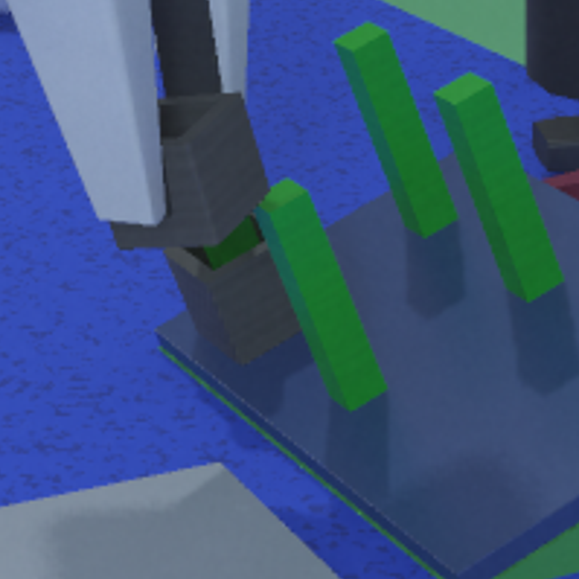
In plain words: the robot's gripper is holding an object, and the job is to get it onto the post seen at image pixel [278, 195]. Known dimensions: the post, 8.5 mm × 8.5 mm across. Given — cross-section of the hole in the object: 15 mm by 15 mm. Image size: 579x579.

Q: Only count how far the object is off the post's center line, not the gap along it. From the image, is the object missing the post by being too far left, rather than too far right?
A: Yes

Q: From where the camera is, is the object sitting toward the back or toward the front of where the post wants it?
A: front

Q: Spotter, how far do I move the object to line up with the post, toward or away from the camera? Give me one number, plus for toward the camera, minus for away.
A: -2.8 mm

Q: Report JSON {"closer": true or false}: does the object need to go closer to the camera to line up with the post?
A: {"closer": false}

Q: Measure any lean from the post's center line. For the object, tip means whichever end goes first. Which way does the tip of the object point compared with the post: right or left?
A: Left

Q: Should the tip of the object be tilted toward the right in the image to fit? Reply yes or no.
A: yes

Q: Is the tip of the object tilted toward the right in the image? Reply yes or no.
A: no

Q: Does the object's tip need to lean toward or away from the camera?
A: It needs to lean away from the camera.

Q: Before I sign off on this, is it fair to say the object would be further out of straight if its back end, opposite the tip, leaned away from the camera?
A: Yes
